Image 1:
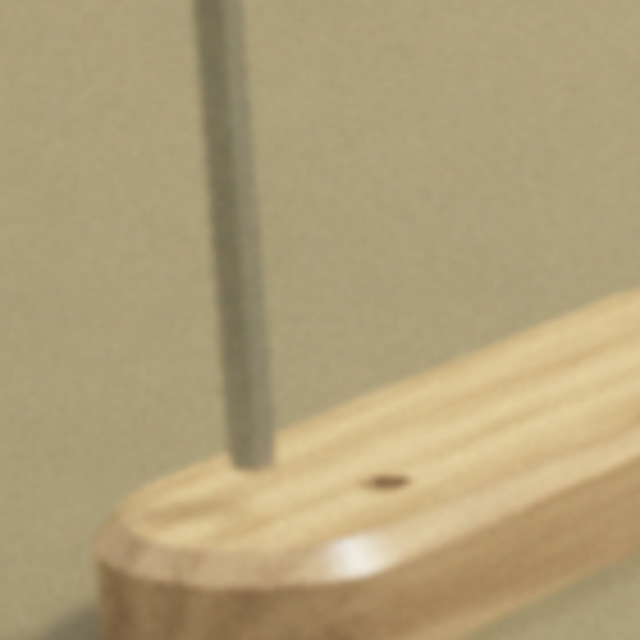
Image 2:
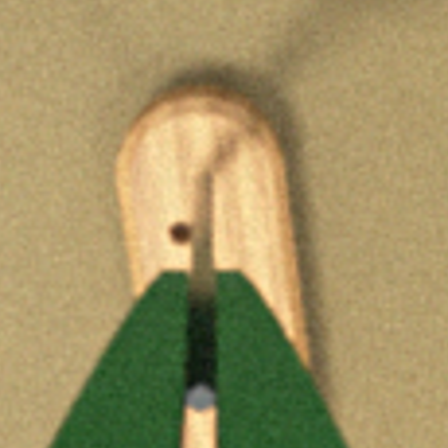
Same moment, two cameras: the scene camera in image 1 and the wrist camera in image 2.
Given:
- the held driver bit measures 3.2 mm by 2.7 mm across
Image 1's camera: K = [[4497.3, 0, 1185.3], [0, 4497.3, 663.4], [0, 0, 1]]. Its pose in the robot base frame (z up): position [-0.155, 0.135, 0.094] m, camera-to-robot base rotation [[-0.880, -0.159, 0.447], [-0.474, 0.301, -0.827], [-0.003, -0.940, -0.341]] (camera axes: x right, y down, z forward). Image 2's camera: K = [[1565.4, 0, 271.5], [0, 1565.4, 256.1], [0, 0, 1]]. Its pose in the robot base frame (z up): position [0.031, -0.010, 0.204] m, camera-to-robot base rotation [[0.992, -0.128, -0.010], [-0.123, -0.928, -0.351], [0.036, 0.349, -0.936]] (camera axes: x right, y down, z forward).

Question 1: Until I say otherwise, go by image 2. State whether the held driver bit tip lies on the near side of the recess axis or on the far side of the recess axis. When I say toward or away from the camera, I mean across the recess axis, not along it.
Near side
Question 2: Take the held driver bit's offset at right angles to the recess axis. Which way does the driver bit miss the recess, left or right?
right
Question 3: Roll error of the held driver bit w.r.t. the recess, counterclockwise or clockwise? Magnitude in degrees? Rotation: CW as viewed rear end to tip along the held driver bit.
Unclear from this view: probably between 23° clockwise and 7° counterclockwise. A closer look or another angle would help.
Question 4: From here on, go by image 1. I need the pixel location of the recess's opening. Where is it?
(385, 482)
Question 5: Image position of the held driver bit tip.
(252, 466)
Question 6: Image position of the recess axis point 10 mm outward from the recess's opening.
(375, 329)
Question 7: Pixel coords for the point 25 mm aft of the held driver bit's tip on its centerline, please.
(222, 67)
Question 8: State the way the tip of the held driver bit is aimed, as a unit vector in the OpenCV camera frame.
[0.00, 0.94, 0.34]
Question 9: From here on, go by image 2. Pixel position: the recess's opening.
(181, 233)
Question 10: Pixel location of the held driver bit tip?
(204, 181)
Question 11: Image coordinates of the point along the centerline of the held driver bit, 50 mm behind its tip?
(201, 334)
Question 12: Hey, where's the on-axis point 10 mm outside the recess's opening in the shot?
(179, 260)
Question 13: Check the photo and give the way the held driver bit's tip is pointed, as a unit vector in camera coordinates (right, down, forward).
[-0.04, -0.35, 0.94]
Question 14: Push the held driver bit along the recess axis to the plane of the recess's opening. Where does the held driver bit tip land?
(204, 175)
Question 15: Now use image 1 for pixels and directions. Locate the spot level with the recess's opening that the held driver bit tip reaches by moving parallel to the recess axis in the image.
(255, 506)
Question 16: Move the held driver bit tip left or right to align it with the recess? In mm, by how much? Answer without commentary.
Right, 8 mm
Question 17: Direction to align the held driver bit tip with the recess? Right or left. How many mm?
Right, 8 mm
